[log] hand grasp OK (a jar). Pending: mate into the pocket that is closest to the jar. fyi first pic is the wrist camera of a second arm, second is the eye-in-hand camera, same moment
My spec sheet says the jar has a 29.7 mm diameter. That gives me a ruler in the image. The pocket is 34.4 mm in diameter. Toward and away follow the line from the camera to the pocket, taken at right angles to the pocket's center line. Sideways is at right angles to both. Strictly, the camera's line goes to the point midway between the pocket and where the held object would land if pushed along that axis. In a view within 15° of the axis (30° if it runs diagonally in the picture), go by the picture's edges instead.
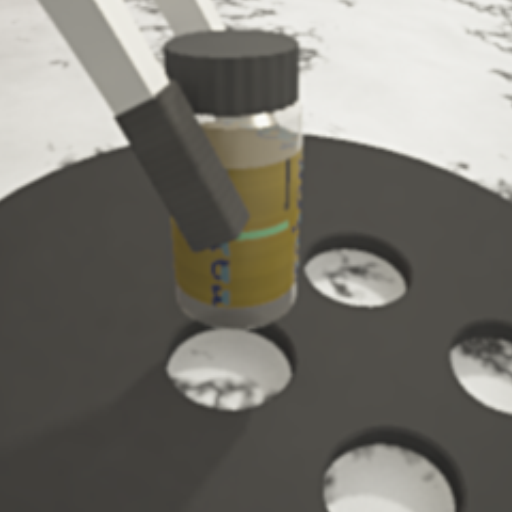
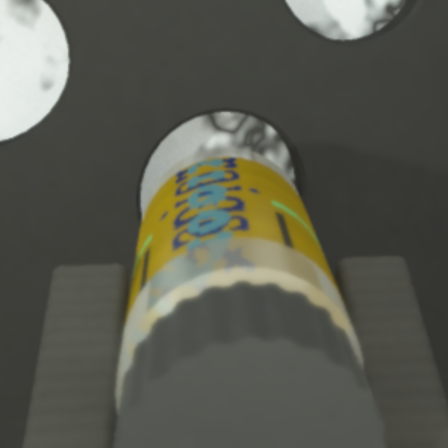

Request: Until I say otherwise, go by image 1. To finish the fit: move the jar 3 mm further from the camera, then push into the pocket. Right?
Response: No. That move goes the wrong way. Tilt the jar's back end 2.9° to the right and 7.8° nearer to the camera, pivoting on its leading end. Shift the jar 3 mm nearer to the camera. Then slide it straight in.
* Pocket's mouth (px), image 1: (230, 356)
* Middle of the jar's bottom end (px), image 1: (235, 298)
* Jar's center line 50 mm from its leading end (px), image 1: (233, 107)
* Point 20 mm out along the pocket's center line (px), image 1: (233, 301)
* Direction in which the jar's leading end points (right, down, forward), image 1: [0.05, 0.81, 0.58]
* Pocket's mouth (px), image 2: (223, 194)
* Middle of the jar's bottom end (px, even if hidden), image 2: (223, 222)
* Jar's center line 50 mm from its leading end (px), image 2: (241, 384)
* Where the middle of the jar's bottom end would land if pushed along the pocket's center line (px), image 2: (209, 196)
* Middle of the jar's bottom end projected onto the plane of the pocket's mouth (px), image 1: (233, 347)

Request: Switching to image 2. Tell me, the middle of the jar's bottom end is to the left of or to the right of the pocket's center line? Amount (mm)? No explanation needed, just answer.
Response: Left, 3 mm

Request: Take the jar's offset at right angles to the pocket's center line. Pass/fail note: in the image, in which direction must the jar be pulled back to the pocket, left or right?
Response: Right
